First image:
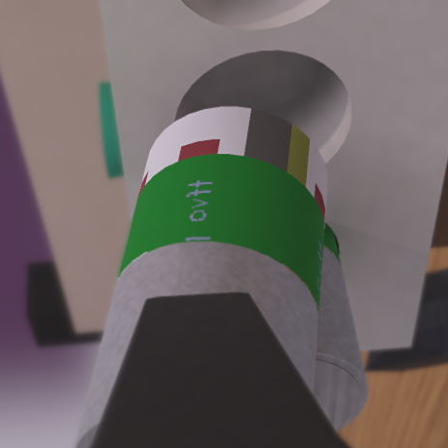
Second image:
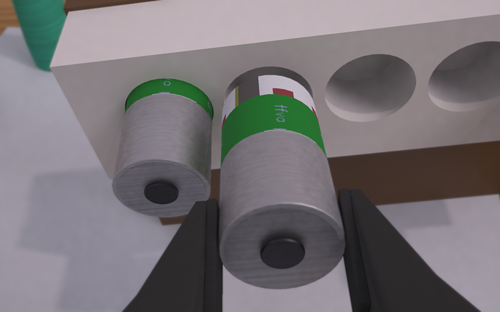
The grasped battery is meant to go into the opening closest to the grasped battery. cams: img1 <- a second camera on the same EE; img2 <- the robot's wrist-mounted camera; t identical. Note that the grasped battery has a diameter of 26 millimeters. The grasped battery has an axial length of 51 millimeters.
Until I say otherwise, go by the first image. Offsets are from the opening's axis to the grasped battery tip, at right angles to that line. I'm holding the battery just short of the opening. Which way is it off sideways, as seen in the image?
Left.

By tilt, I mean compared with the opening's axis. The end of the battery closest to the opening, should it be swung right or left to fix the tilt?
It should be swung left.

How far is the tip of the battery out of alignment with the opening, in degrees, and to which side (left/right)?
11 degrees, right

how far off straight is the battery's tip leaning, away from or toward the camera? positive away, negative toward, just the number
+3°
